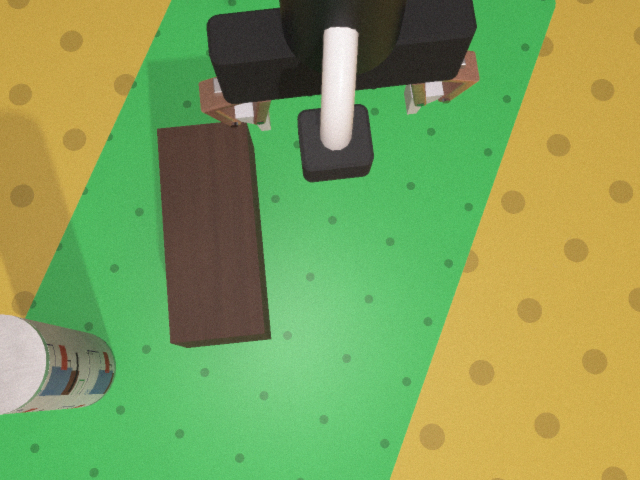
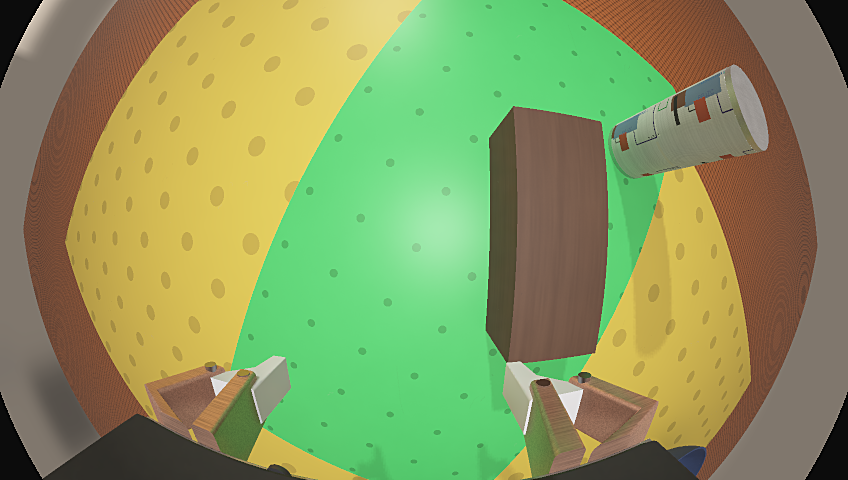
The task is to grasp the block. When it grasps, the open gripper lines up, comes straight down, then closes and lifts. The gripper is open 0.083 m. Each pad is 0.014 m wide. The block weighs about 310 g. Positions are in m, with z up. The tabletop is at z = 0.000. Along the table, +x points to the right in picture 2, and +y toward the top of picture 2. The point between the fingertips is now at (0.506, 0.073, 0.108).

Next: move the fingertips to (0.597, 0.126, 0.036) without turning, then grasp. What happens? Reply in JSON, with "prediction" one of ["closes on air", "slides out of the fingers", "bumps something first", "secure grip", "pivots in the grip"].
{"prediction": "secure grip"}

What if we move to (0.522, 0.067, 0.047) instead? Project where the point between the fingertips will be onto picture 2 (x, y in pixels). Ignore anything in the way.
(429, 337)

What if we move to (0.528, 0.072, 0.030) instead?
(439, 319)

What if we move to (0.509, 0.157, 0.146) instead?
(382, 90)

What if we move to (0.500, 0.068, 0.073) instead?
(386, 354)
